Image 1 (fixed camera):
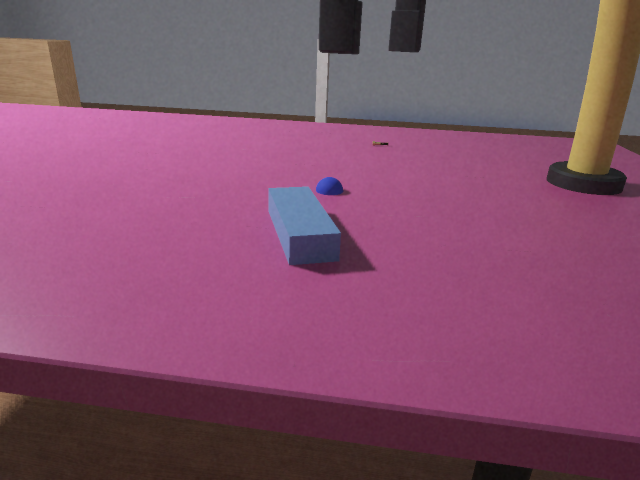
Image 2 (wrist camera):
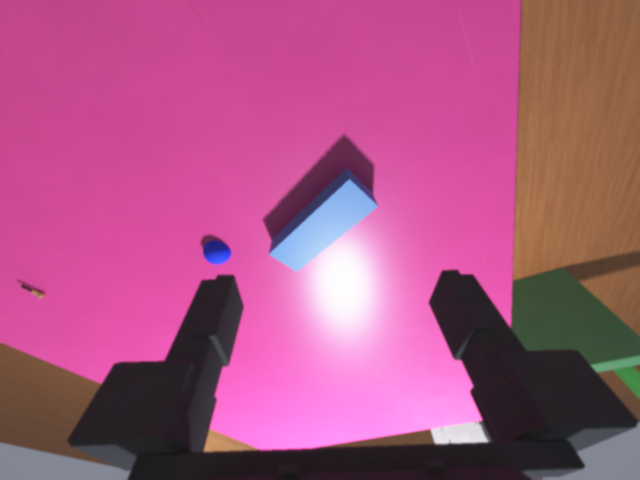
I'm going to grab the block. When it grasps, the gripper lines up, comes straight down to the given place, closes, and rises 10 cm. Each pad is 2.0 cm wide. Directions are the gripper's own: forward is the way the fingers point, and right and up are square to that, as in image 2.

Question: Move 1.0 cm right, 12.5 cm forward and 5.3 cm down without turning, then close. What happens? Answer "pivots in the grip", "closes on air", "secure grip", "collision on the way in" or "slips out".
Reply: closes on air

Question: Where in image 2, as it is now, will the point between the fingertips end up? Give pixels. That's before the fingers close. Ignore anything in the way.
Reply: [334, 226]

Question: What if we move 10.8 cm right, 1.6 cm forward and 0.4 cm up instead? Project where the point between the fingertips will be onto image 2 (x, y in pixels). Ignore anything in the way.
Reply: [545, 255]

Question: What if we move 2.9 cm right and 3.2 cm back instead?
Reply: [424, 356]

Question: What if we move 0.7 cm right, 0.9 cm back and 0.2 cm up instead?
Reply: [354, 303]

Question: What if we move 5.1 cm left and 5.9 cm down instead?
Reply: [249, 355]
